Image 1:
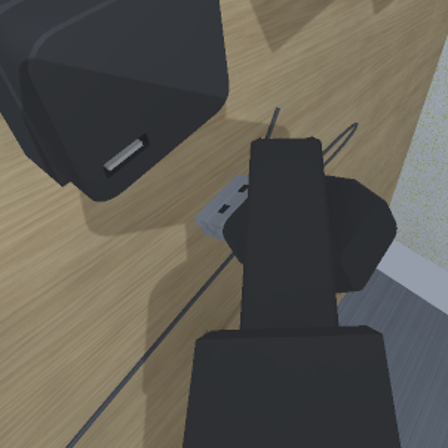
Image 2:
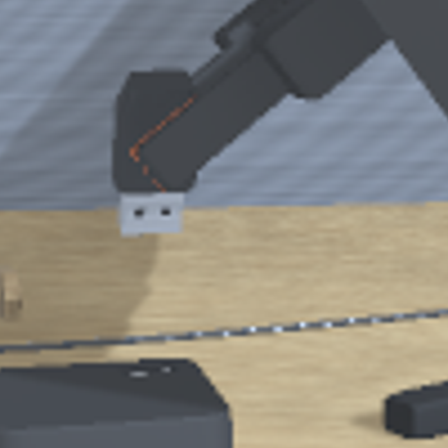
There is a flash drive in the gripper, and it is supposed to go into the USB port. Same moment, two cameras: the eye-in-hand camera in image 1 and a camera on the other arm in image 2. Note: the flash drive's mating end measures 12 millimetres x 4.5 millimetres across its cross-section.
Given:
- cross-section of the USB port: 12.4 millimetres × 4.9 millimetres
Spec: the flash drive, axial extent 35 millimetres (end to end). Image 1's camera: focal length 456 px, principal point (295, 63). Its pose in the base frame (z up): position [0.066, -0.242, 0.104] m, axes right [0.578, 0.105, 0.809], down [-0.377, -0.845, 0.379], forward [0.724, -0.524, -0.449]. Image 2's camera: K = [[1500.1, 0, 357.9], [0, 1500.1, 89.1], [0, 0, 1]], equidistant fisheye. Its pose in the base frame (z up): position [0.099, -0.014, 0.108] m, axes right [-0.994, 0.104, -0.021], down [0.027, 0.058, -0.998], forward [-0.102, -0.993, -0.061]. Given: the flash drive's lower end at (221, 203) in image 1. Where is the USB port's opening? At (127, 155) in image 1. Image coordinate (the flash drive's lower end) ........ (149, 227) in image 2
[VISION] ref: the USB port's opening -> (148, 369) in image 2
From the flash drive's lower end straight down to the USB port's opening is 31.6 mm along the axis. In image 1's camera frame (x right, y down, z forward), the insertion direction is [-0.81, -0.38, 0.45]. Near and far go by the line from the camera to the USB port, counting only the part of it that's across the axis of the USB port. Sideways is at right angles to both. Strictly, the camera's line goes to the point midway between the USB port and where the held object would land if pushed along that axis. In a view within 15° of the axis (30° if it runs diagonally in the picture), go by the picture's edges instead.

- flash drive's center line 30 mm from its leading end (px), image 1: (340, 235)
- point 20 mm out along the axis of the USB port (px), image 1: (187, 198)
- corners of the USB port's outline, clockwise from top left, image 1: (102, 165), (146, 132), (150, 145), (107, 179)
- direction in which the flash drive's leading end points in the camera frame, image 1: [-0.68, 0.07, 0.73]
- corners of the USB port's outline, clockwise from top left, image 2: (118, 369), (176, 365), (179, 370), (120, 374)
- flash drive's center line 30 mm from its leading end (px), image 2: (158, 104)
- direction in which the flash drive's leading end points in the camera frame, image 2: [-0.14, 0.82, 0.55]
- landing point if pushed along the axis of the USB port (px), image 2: (156, 380)
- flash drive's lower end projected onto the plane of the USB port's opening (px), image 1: (117, 129)
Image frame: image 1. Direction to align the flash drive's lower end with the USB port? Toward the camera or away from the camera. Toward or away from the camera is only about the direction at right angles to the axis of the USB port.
away
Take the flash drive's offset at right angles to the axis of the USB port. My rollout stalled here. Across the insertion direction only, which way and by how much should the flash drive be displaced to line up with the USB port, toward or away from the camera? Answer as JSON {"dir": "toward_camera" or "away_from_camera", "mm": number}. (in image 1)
{"dir": "away_from_camera", "mm": 9}
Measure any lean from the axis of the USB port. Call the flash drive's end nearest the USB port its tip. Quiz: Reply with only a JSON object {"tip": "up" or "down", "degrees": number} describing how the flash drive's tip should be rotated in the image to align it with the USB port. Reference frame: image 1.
{"tip": "up", "degrees": 10}
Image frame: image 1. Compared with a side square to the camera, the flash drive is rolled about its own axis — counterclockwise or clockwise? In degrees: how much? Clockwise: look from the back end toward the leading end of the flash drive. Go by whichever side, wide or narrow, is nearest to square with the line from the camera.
clockwise, 35°
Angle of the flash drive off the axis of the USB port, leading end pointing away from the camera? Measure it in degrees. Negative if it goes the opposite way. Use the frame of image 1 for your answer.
+30
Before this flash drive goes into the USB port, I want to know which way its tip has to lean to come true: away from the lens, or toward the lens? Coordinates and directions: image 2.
Toward the lens
